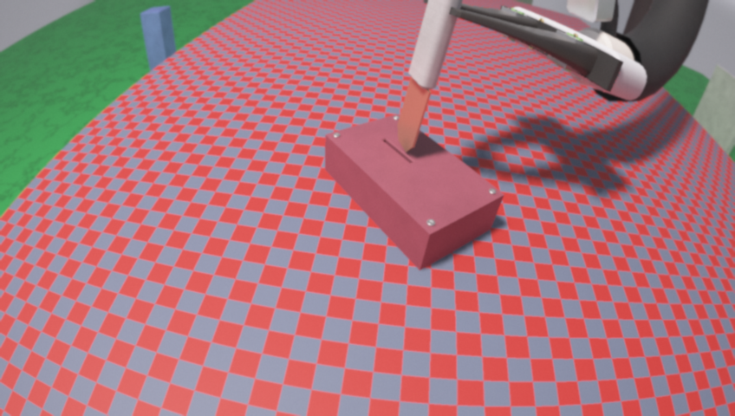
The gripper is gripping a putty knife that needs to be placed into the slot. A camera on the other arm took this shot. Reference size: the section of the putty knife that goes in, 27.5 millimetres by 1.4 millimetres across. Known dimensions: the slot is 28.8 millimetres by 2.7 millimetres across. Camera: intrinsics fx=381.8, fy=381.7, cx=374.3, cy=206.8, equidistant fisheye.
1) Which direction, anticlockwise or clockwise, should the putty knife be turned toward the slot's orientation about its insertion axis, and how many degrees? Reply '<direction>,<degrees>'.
anticlockwise,19.3
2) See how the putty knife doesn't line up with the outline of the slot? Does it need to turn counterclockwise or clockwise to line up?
counterclockwise
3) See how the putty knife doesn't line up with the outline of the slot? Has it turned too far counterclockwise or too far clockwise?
clockwise
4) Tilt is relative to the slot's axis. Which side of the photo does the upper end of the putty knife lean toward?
The right.
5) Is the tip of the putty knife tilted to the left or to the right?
The tip is tilted to the left.
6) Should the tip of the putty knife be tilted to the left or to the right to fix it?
The tip should be tilted to the right.
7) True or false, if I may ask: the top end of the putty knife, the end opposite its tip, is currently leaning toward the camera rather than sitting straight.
False
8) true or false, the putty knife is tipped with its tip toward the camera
true
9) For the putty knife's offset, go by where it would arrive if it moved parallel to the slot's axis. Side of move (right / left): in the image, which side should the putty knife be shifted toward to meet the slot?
Left
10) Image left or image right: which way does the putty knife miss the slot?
Image right
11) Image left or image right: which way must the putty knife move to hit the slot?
Image left
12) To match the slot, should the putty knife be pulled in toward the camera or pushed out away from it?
Pulled in
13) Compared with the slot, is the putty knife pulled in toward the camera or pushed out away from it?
Pushed out
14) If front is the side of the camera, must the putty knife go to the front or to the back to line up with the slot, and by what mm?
To the front, 3.0 mm.
